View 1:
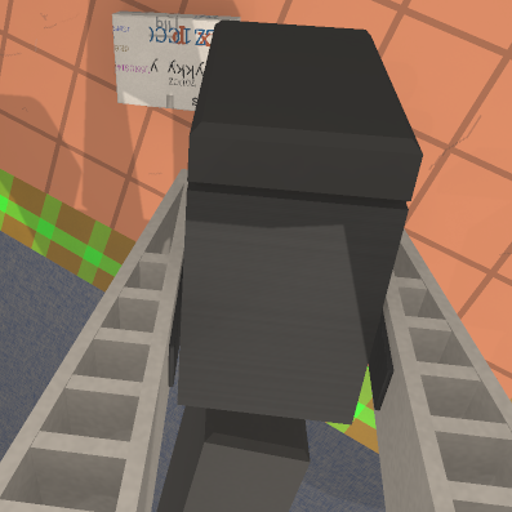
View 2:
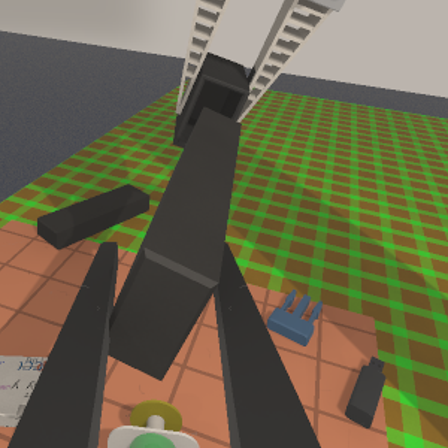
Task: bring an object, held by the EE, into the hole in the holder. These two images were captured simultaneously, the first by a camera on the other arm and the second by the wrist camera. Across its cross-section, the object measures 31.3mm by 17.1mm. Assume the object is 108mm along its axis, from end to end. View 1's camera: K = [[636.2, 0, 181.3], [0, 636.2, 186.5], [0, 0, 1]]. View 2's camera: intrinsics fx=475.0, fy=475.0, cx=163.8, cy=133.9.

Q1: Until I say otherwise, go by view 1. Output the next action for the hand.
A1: Tilt the object's back end 8 degrees to the right and 3 degrees away from the viewer, pivoting on its tip. Roll it 2 degrees anticlockwise, as seen from its back end. Move the object 4.9 mm toward the viewer. Then guide it straight in.
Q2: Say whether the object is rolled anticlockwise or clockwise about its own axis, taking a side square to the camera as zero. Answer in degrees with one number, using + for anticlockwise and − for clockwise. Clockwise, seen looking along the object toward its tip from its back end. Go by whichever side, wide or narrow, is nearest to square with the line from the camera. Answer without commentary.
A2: -15
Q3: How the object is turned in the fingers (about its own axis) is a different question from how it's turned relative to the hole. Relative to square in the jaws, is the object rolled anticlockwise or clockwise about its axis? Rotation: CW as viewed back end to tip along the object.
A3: Clockwise
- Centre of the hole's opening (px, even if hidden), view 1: (263, 319)
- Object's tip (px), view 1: (256, 373)
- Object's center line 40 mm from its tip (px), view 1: (210, 509)
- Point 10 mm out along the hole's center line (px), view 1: (257, 364)
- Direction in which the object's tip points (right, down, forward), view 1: [0.18, -0.85, -0.49]
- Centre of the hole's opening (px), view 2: (210, 119)
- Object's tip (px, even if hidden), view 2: (207, 145)
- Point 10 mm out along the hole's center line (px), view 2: (210, 128)
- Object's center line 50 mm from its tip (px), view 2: (190, 199)
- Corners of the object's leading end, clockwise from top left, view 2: (205, 109), (237, 124), (209, 180), (178, 166)
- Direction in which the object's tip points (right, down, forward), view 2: [0.19, -0.33, 0.92]
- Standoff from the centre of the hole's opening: 17.5 mm
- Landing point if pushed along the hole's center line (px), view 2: (207, 128)
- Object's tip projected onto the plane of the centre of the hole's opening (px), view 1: (266, 298)
